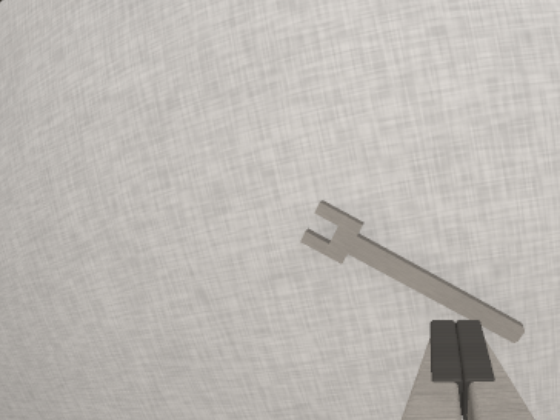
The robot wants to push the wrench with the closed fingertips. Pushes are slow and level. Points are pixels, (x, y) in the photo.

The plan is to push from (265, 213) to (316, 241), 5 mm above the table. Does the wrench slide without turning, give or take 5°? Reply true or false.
true
